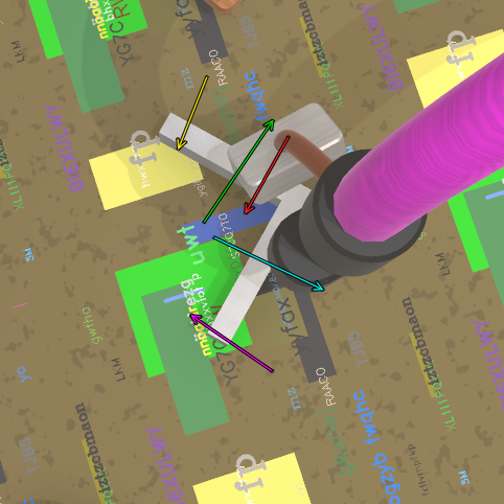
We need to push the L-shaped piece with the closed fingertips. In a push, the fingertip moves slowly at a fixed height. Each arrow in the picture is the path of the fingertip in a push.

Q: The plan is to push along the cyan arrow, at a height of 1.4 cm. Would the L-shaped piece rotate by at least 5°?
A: Yes
